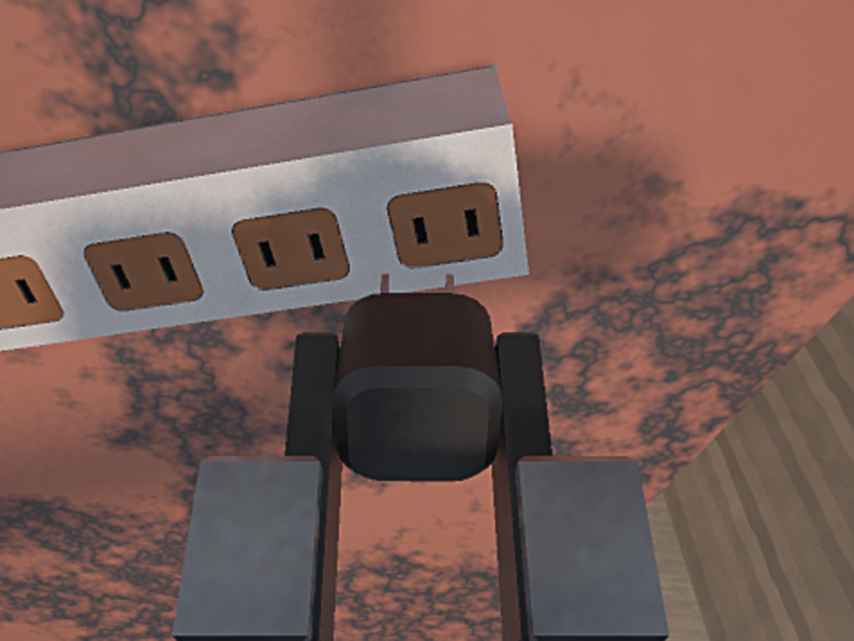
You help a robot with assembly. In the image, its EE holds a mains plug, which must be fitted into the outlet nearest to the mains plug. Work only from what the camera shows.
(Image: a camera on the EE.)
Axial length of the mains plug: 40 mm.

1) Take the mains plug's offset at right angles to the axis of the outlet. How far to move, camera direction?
6 mm away from the camera.
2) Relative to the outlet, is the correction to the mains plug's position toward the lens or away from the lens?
Away from the lens
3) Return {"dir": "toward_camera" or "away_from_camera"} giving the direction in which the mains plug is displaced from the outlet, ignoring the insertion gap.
{"dir": "toward_camera"}
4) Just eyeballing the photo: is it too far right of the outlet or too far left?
It's too far left.
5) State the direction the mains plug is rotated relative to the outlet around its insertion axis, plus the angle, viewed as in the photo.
clockwise, 10°
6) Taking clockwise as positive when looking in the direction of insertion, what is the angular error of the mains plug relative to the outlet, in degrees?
10°
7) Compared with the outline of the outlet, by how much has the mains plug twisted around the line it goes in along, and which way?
Clockwise, 10°.
